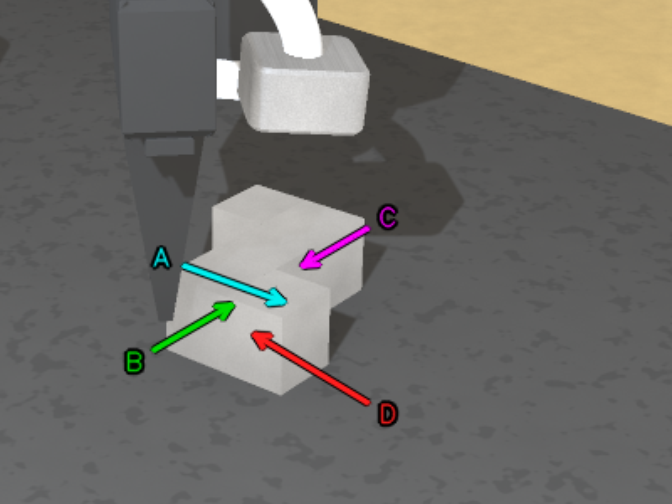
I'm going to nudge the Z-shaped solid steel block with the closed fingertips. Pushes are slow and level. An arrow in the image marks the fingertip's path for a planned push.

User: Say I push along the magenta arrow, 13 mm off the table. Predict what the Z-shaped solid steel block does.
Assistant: It slides along with almost no turn.
